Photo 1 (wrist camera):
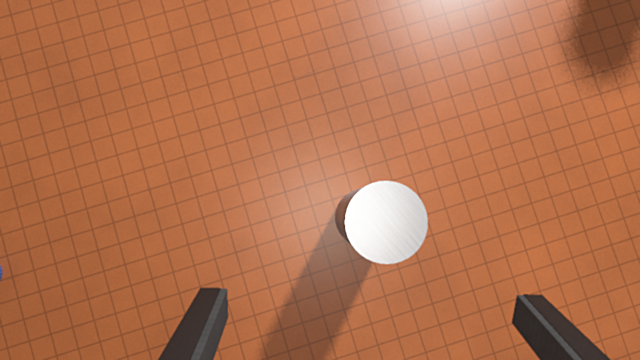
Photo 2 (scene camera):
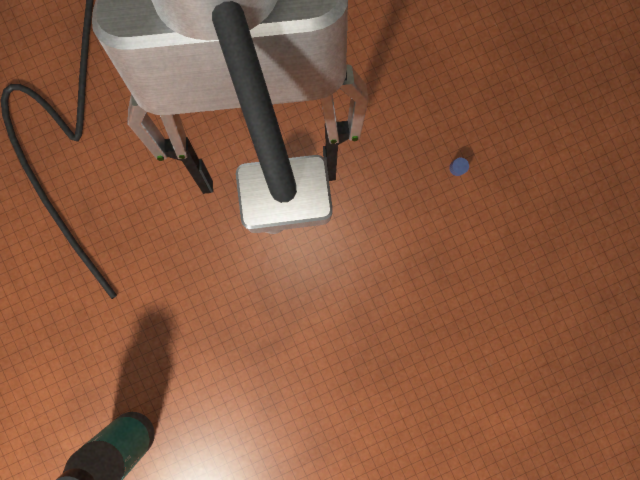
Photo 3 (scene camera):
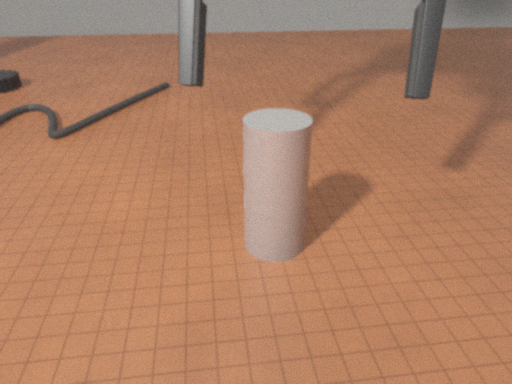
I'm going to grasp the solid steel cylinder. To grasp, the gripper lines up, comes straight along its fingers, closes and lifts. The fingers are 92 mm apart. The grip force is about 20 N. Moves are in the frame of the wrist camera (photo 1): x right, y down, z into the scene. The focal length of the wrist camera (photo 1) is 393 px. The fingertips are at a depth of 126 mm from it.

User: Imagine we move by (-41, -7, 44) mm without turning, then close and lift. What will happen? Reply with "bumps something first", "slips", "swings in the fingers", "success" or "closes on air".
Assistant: bumps something first

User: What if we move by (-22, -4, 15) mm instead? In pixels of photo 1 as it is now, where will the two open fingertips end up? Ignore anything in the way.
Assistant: (175, 278) and (431, 283)

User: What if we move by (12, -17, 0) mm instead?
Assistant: (264, 250) and (549, 257)

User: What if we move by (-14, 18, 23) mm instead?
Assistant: (205, 330) and (447, 335)
